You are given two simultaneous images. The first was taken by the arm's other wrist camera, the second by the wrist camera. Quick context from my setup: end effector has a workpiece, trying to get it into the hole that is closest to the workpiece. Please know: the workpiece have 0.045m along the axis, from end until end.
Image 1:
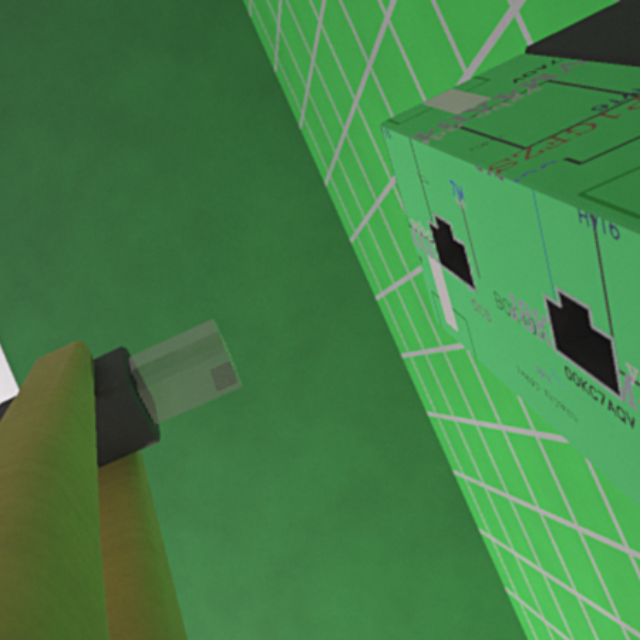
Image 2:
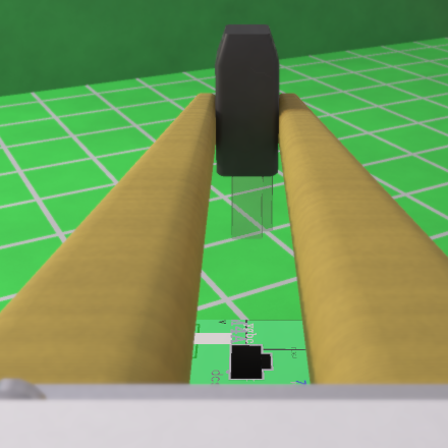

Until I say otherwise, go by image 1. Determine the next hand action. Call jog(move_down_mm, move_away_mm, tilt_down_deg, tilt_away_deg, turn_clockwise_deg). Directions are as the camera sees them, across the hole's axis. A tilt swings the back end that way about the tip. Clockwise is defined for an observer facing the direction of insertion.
jog(0.0, 0.0, 0, 0, 0)
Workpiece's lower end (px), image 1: (229, 353)
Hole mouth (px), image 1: (451, 255)
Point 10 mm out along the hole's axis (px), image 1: (385, 284)
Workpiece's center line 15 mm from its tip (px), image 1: (143, 391)
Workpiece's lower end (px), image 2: (247, 227)
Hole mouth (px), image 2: (246, 361)
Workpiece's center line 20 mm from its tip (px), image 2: (247, 142)
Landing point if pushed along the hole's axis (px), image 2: (246, 361)
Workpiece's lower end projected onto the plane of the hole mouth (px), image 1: (451, 255)

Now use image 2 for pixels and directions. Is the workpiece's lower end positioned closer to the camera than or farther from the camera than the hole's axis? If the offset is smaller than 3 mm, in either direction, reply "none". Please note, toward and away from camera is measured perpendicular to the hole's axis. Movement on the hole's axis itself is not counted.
none
